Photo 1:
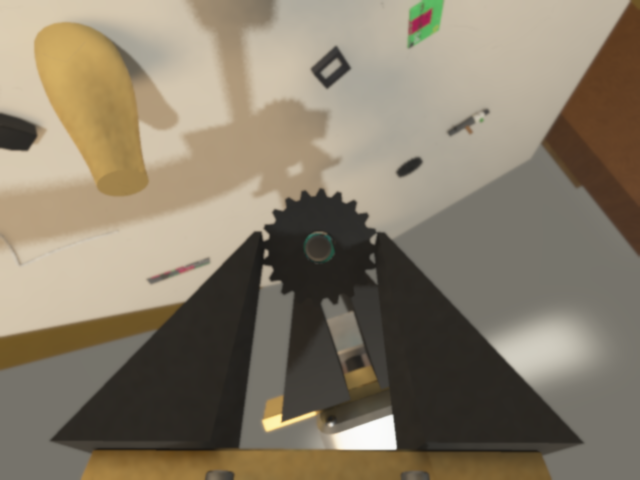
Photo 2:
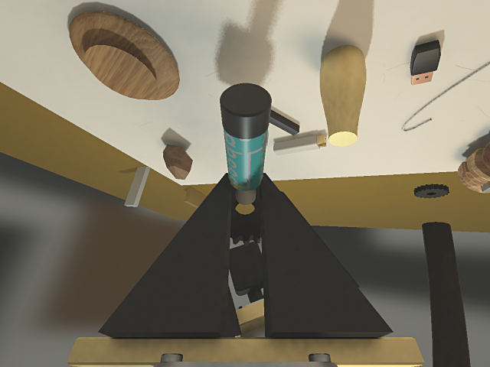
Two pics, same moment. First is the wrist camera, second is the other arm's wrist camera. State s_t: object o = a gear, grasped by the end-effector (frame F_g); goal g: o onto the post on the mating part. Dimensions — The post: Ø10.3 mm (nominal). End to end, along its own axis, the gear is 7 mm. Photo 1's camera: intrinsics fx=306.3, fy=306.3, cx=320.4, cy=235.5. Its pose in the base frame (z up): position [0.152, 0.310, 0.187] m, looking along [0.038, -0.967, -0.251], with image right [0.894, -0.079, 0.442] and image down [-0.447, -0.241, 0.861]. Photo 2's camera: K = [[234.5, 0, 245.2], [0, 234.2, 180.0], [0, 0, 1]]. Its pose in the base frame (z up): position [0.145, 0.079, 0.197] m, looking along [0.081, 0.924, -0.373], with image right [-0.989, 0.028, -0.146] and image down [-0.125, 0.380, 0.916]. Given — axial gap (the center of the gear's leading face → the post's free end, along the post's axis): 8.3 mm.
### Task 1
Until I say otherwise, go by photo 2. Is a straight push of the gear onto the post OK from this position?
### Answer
Yes. It's lined up and straight, so push it straight on.
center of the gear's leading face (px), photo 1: [319, 247]
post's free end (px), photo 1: [318, 248]
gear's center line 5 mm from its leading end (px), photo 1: [319, 247]
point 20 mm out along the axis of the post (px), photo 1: [318, 245]
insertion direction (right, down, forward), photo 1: [-0.01, 0.07, 1.00]
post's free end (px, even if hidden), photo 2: [245, 196]
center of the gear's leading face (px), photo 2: [245, 204]
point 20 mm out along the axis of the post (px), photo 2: [245, 213]
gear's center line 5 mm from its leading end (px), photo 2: [245, 208]
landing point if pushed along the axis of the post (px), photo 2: [245, 197]
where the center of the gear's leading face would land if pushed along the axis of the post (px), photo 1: [319, 248]
